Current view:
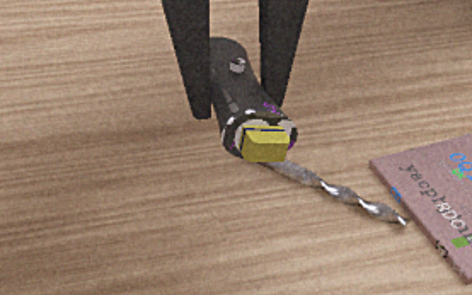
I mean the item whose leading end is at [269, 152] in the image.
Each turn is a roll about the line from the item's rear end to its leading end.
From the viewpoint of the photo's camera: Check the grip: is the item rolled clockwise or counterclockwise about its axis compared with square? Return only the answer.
clockwise
